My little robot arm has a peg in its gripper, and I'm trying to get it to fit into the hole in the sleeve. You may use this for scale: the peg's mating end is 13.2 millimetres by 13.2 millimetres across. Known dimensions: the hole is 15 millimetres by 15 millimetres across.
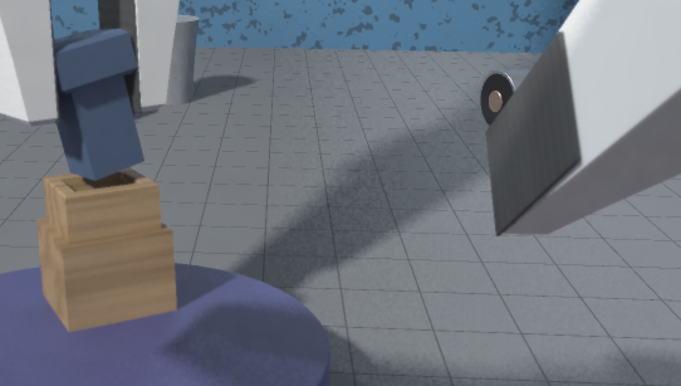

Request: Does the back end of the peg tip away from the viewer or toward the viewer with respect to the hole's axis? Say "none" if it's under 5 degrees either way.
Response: none
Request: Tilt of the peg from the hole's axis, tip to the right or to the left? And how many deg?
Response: 11 degrees right
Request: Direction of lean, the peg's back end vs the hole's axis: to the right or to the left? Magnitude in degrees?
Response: 11 degrees left
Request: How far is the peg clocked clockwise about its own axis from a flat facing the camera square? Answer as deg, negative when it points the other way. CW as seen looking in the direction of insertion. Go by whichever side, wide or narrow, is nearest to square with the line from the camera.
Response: -24
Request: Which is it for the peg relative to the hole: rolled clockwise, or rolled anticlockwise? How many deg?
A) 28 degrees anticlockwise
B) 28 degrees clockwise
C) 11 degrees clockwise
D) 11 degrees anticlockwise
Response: D
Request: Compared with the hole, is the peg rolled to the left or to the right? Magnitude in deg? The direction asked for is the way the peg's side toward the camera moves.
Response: 11 degrees right
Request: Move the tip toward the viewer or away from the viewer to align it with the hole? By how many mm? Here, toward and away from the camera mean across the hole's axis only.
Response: 0.7 mm toward
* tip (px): (107, 167)
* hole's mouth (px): (99, 180)
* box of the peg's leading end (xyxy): [70, 154, 144, 180]
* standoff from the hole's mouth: 2.8 mm
